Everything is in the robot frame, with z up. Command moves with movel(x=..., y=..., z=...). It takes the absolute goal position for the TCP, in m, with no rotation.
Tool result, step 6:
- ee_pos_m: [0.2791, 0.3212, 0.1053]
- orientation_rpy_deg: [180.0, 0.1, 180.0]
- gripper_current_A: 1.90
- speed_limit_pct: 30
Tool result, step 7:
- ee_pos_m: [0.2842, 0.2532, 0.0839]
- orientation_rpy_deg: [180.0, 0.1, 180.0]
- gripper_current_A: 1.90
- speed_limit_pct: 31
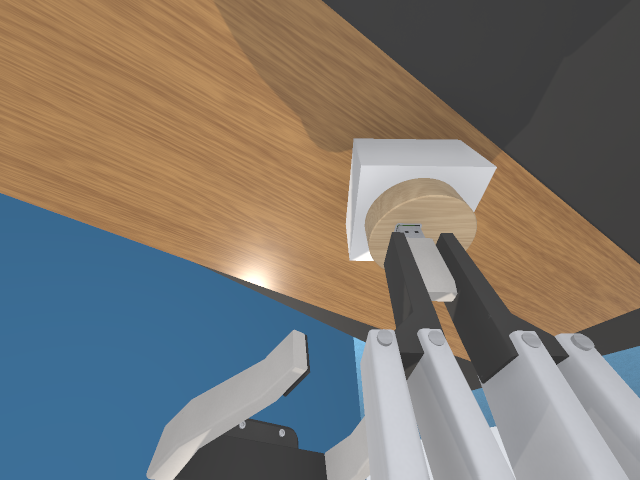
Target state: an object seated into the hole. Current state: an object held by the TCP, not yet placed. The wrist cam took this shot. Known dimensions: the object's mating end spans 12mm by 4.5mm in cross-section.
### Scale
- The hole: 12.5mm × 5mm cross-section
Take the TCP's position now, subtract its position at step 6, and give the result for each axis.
[0.0051, -0.0680, -0.0214]

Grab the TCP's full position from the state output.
[0.2842, 0.2532, 0.0839]
